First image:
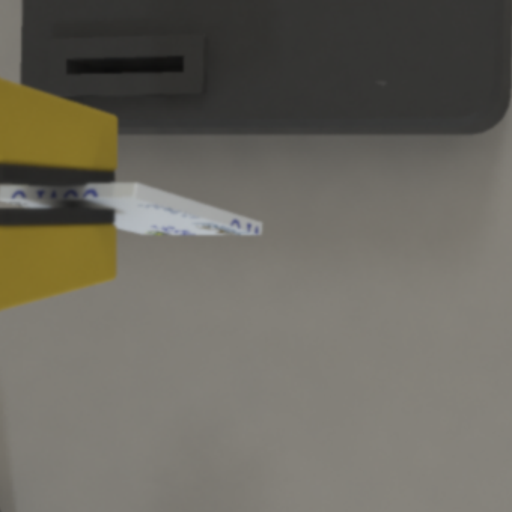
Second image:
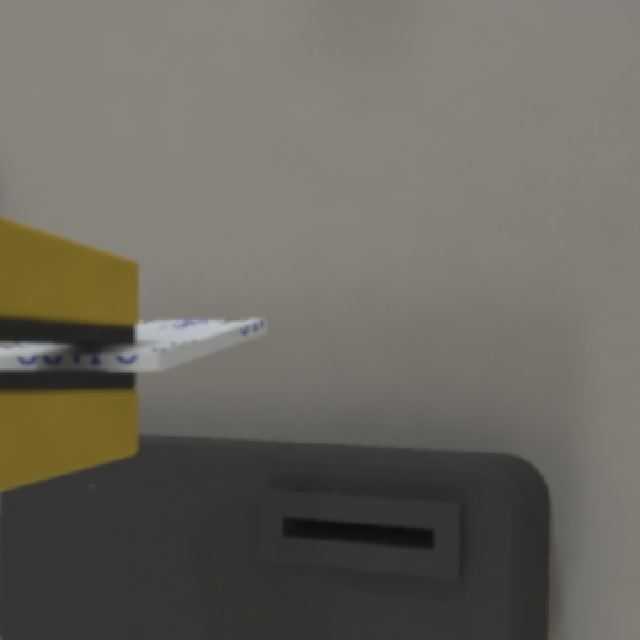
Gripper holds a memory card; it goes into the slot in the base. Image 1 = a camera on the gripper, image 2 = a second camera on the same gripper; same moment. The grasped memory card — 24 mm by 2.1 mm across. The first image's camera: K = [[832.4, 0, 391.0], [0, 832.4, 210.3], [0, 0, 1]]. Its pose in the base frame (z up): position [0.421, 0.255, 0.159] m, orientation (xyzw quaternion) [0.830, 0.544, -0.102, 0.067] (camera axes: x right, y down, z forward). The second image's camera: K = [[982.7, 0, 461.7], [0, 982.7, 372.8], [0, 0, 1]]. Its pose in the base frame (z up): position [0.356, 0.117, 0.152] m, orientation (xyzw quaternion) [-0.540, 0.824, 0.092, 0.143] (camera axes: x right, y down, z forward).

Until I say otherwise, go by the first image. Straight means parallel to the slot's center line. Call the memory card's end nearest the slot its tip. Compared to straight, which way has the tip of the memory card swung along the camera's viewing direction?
Toward the camera
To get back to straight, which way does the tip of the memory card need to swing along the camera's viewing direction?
Away from the camera
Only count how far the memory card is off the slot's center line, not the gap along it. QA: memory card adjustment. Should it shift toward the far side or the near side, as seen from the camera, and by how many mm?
Far side, 26.3 mm
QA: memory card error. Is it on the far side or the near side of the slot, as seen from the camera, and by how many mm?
Near side, 26.3 mm
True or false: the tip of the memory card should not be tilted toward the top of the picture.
False
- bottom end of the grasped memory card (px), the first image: (201, 228)
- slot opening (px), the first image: (124, 65)
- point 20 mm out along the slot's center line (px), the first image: (57, 44)
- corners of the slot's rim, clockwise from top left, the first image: (66, 58), (184, 55), (183, 72), (66, 74)
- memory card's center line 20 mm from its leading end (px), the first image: (123, 207)
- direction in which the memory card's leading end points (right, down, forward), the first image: [0.38, 0.18, 0.91]
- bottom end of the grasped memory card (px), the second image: (189, 327)
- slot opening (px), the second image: (356, 533)
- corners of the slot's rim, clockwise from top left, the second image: (282, 516), (434, 529), (433, 550), (282, 536)
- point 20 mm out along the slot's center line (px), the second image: (289, 556)
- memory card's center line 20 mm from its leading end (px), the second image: (118, 347)
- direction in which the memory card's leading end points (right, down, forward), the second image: [0.19, -0.17, 0.97]
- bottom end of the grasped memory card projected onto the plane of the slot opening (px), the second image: (231, 330)
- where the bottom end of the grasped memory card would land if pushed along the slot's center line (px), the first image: (229, 227)
